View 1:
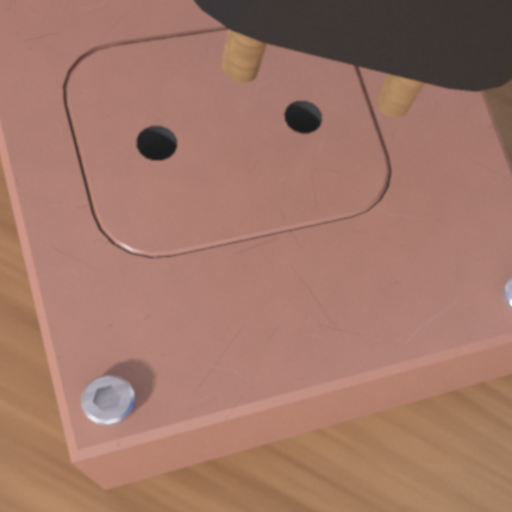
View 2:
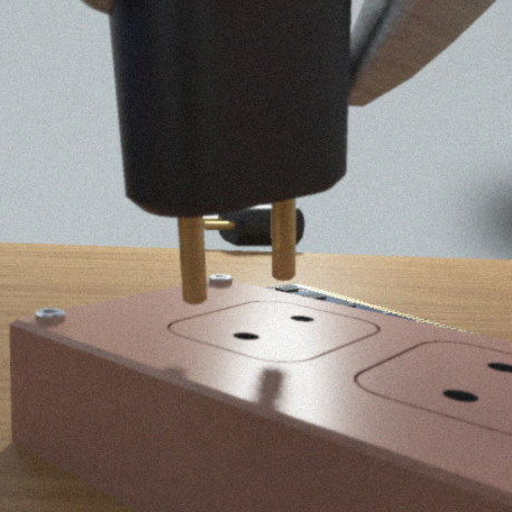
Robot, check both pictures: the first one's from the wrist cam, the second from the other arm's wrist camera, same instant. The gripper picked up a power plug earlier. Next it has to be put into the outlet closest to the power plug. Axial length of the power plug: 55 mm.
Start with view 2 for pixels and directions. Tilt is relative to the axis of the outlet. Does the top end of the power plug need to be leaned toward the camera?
No

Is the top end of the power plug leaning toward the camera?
Yes

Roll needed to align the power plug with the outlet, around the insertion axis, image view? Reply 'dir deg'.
ccw 19.9

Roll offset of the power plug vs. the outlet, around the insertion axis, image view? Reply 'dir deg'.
cw 19.9

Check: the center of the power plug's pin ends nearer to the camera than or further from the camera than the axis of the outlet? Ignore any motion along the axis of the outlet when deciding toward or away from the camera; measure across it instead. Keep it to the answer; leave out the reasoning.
Nearer

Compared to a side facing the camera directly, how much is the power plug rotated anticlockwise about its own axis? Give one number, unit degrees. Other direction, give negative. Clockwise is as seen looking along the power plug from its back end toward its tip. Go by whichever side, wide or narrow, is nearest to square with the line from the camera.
32.7

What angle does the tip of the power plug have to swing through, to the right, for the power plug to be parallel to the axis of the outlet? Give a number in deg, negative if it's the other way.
-5.3

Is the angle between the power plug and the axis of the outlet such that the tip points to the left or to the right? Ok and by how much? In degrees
Right, 5.3°

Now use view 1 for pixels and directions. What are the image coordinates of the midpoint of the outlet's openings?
[231, 129]

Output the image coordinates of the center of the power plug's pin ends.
[317, 87]

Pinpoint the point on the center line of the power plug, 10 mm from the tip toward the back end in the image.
[339, 35]

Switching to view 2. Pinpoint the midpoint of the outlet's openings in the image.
[275, 327]

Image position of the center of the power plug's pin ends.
[240, 289]

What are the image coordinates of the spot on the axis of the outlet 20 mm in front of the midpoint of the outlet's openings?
[284, 223]

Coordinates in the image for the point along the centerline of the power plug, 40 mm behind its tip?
[233, 52]

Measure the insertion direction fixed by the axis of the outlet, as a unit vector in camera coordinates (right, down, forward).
[-0.04, 0.96, 0.27]

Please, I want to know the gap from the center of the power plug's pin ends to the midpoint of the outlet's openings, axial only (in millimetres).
9 mm

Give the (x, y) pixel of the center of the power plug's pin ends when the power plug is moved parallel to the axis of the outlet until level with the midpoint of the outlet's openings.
[237, 335]

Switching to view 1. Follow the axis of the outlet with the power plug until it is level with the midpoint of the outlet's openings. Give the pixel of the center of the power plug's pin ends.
[312, 125]

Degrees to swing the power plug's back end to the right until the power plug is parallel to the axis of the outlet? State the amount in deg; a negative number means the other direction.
-9.1

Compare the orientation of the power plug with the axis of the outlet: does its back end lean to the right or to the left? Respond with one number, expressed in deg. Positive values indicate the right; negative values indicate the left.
9.1
